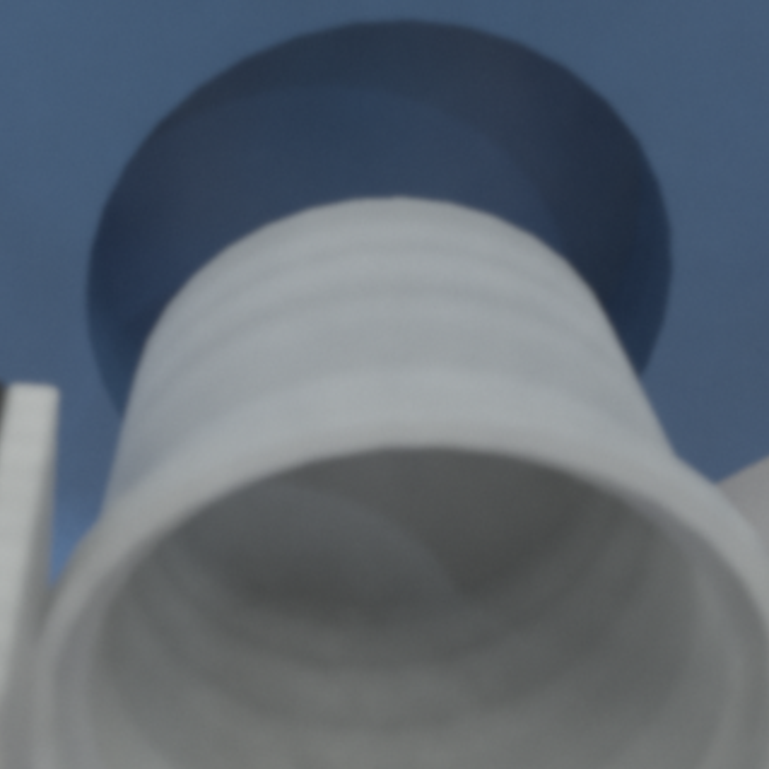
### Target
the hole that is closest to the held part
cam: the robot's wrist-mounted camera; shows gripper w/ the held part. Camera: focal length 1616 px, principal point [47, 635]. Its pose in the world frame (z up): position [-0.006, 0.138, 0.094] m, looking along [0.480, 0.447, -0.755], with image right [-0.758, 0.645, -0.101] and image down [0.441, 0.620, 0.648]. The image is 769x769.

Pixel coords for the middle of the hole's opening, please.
[370, 307]

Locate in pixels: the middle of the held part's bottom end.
[371, 422]

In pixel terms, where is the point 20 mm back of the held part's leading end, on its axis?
[393, 668]

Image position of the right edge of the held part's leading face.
[621, 392]

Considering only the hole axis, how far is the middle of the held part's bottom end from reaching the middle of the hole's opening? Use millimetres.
8 mm

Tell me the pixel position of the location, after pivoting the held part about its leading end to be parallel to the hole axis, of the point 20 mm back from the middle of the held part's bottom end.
[393, 669]

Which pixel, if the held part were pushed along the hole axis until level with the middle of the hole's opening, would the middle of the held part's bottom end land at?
[364, 351]

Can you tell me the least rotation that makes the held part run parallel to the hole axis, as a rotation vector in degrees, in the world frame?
[0, 0, 0]

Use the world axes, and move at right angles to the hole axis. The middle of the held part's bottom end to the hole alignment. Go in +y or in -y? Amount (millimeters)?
-y, 2 mm

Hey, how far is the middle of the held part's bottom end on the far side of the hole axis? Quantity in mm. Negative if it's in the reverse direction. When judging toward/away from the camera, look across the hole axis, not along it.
+3

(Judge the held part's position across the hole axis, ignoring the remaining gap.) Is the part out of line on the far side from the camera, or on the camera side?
On the far side from the camera, 3 mm.

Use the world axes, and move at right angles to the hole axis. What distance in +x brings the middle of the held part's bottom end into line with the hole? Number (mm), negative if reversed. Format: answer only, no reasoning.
-2

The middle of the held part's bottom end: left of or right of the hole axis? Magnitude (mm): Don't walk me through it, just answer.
left, 1 mm

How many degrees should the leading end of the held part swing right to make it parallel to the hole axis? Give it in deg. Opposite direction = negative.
0

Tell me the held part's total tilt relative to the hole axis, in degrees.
0°
